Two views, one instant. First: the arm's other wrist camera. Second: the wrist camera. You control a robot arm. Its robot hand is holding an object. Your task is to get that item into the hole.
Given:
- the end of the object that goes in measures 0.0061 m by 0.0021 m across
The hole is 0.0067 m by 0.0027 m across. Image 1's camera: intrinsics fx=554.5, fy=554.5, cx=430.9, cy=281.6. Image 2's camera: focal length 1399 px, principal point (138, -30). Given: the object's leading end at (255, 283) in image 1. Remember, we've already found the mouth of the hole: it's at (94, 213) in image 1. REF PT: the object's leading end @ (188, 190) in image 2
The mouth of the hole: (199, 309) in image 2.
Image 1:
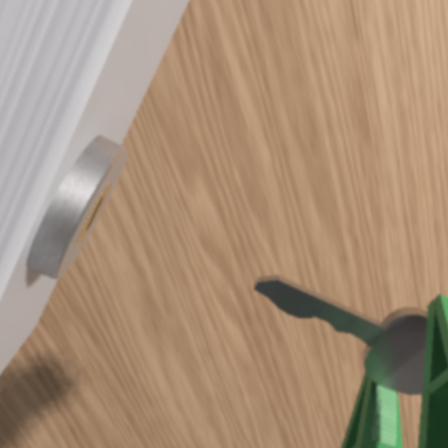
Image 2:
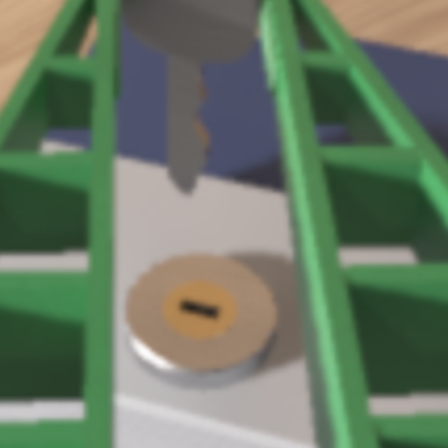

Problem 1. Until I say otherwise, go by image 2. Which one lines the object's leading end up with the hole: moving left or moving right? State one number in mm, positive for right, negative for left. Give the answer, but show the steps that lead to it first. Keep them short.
Tip at (188, 190), hole at (199, 309)
Gap along the axis ≈ 29.1 mm
Pushed straight in, it lands at (187, 317)
Its miss has a component of 12.6 px left
Scale that way ≈ 6.09 px/mm
Offset = 12.6 / 6.09 = 2.1 mm
Answer: 2.1
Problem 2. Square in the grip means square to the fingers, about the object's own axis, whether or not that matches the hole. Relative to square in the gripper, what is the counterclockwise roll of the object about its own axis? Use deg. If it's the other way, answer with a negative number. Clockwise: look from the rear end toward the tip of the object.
-19
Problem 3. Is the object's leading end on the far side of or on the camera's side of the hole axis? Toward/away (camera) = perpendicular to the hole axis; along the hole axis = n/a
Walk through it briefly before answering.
Image 2: tip at (188, 190), hole at (199, 309)
Image 1: tip at (255, 283), hole at (94, 213)
Let g be the gap along the axis, d the offset away from image 2's camera, and s the offset to the right in image 2
s ≈ -2.1 mm
In image 2 it looks 17.5 mm out along the axis: 0.65 g + 0.76 d + 0.01 s = 17.5
In image 1 it looks 28.8 mm out along the axis: 1.0 g + 0.07 d + 0.06 s = 28.8
Solving: g = 29.1 mm, d = -1.8 mm
Answer: camera's side
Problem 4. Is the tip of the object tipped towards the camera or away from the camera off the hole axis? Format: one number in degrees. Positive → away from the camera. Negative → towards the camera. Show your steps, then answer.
If it were straight, the object would be seen about 45° from end-on
It's seen about 45° from end-on
Its rear end leans 45 - 45 = 0°
Answer: 0
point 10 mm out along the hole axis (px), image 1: (153, 239)
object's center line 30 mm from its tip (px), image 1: (386, 341)
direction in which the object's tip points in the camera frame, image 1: [-0.80, -0.41, -0.43]
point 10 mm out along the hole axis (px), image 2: (200, 267)
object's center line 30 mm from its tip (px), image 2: (190, 35)
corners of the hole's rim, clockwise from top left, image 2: (182, 298), (221, 308), (217, 320), (177, 310)
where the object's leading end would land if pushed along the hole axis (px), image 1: (93, 211)
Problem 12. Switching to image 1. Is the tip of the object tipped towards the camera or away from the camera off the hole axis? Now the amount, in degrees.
0°
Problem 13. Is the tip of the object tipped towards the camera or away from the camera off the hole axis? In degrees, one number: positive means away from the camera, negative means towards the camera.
0
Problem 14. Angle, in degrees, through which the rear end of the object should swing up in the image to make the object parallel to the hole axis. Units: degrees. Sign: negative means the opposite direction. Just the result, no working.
0
